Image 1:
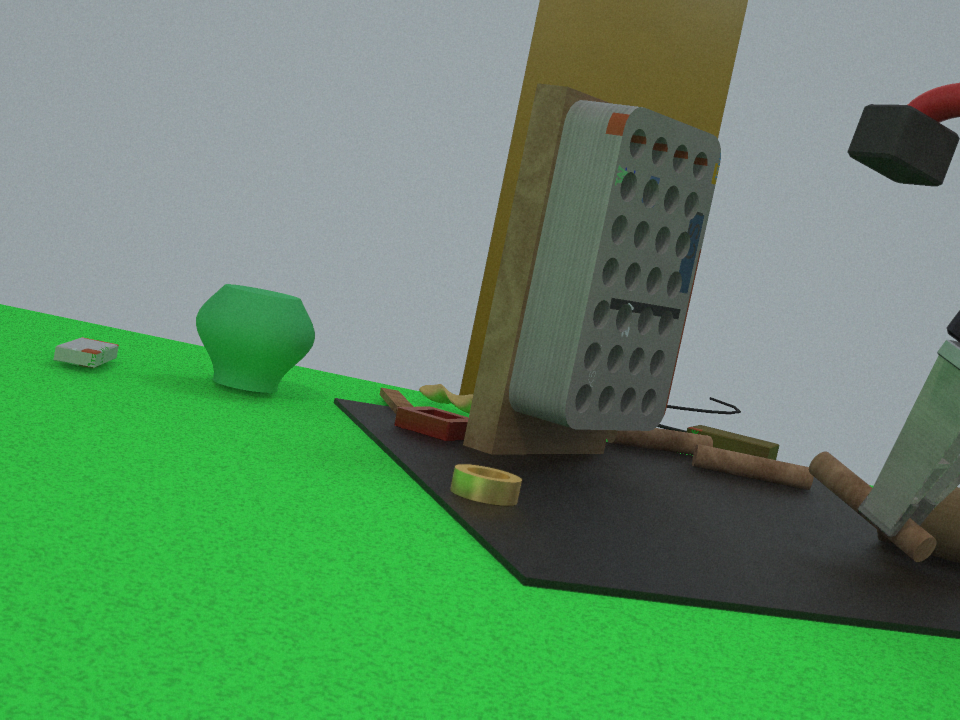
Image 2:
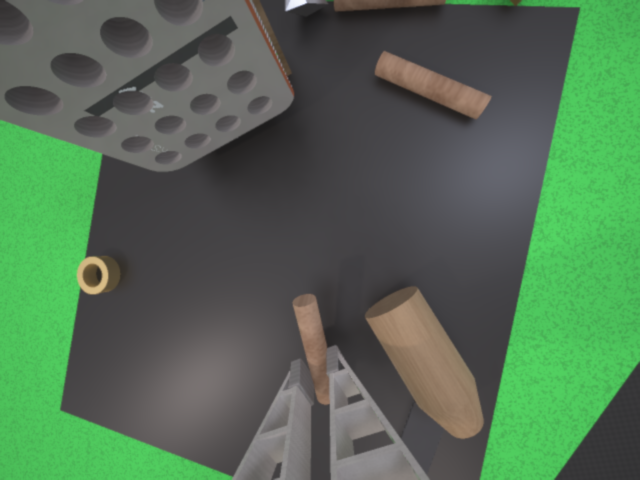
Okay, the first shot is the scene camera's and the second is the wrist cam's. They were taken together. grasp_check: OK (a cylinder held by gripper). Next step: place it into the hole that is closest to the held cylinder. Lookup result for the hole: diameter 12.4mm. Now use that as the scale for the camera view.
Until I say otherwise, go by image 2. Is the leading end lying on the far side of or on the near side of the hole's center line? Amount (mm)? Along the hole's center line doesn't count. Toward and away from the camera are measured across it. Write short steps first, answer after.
Image 2: leading end at (304, 300), hole at (228, 123)
Image 1: leading end at (819, 463), hole at (628, 400)
Let g be the gap along the axis, d the offset away from image 2's camera, and s the offset to the right in image 2
s ≈ 0.6 mm
In image 2 it looks 79.2 mm out along the axis: 0.84 g + 0.55 d = 79.2
In image 1 it looks 3.6 mm across the axis (down is positive): 0.98 d + 0.2 s = 3.6
Solving: g = 92.0 mm, d = 3.6 mm
So: 3.6 mm to the far side
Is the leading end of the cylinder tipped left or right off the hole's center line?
right
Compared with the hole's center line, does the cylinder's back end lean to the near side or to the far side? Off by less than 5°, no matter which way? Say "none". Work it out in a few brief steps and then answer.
If it were straight, the cylinder would be seen about 96° from end-on
It's seen about 118° from end-on
Its back end leans 118 - 96 = 22° to the far side, so its leading end points to the near side
So: far side
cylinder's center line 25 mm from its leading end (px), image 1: (863, 498)
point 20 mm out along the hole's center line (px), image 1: (667, 411)
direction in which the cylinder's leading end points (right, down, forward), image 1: [-0.49, -0.49, 0.72]
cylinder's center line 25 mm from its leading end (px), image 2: (314, 344)
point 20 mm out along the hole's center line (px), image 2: (243, 160)
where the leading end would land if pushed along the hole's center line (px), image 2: (230, 127)
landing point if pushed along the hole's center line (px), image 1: (625, 408)
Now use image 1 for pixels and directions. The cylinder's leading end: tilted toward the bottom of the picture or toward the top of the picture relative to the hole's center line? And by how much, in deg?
20° up
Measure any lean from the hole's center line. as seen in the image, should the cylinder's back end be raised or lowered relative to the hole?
it should be raised.
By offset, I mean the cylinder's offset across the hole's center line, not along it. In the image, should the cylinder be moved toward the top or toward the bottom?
Top
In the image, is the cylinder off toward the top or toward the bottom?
Bottom
